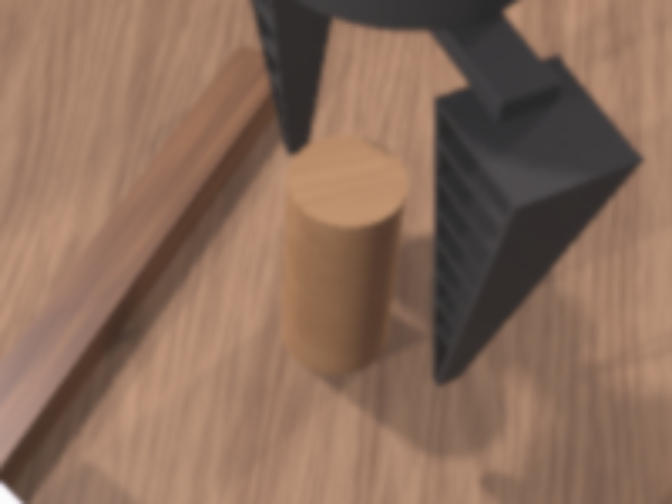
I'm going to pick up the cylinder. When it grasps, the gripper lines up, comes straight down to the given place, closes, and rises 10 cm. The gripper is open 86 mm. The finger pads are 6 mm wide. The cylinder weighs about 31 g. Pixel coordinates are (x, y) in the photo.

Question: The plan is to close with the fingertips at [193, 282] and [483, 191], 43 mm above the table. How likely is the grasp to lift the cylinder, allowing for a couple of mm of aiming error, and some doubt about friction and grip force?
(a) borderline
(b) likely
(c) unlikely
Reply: b
